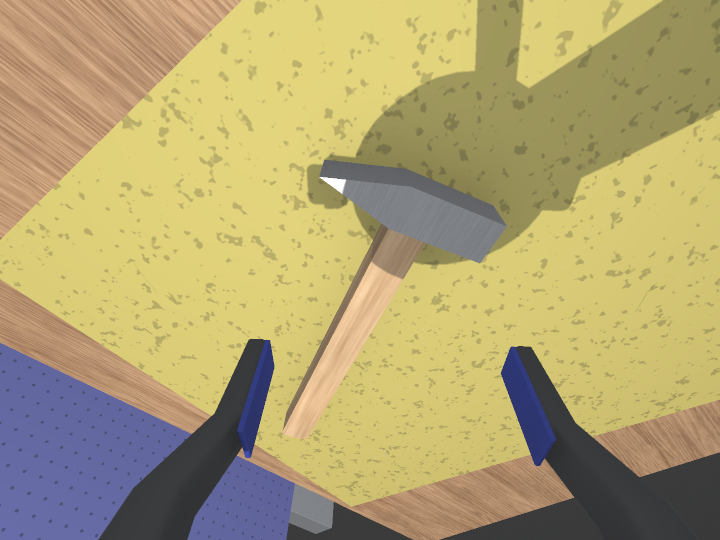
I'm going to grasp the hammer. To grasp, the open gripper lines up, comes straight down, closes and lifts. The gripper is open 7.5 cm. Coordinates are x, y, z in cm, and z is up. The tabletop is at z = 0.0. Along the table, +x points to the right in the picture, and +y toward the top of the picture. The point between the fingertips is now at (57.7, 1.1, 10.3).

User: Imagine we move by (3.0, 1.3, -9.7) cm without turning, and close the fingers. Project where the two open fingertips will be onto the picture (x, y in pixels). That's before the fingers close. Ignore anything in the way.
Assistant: (366, 195) and (510, 199)

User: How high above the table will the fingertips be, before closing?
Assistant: 0.6 cm

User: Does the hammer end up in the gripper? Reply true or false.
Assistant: false
